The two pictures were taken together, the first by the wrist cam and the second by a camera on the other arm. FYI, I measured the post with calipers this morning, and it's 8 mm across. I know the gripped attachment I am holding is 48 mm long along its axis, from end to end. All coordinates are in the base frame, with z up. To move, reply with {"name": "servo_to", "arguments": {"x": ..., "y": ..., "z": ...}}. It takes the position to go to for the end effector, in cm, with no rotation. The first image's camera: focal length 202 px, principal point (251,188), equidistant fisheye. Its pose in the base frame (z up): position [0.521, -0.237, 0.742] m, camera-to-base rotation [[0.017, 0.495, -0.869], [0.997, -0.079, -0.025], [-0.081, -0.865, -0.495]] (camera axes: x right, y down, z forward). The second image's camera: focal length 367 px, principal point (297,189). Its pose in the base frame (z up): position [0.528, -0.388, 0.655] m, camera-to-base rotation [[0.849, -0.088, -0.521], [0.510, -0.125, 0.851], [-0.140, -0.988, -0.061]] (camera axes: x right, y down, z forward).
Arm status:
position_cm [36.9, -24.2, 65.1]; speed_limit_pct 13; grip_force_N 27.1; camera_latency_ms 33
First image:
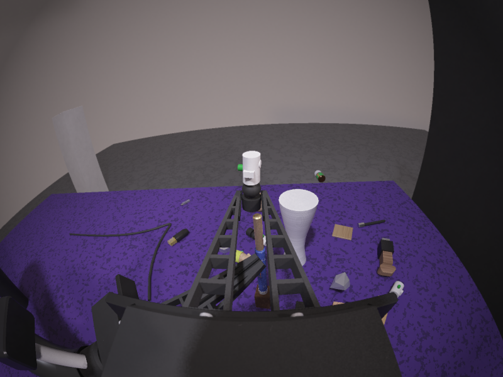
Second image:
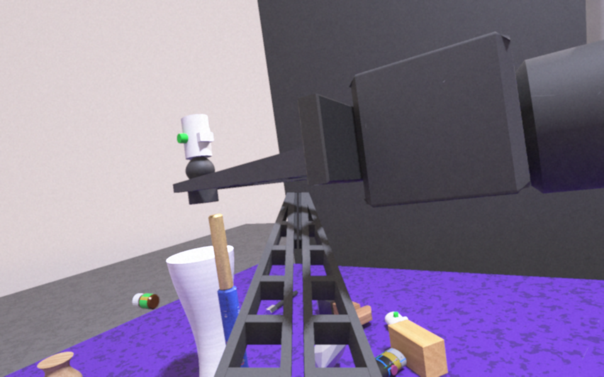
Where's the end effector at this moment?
[36.9, -24.2, 65.1]
